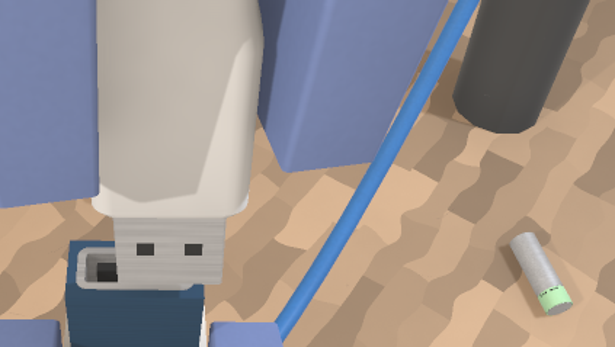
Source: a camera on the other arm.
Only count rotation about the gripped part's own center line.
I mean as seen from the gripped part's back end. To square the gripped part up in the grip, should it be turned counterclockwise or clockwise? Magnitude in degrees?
14° counterclockwise
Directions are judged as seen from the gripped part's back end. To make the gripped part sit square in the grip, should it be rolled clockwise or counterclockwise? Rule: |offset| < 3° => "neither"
Counterclockwise
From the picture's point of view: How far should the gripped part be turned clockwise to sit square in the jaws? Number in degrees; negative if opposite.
-14
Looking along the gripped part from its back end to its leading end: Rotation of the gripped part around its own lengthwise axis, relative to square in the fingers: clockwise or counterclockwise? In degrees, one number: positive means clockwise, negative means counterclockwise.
14
